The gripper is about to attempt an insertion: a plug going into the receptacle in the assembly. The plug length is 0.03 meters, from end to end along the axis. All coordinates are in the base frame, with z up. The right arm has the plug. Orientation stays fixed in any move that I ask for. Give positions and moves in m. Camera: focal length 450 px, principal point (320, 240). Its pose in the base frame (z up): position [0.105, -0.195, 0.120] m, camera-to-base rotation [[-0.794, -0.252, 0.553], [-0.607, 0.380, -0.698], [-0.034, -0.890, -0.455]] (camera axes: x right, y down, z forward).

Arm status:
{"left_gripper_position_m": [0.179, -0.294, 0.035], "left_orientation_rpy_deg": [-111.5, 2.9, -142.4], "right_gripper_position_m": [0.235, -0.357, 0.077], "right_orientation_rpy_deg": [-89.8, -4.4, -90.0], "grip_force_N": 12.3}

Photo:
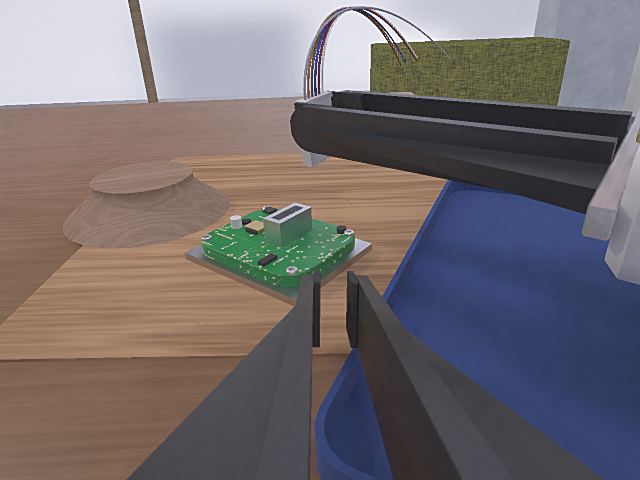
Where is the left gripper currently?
[0.179, -0.294, 0.035]

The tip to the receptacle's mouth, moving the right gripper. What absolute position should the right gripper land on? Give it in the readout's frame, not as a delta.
[0.247, -0.346, 0.051]
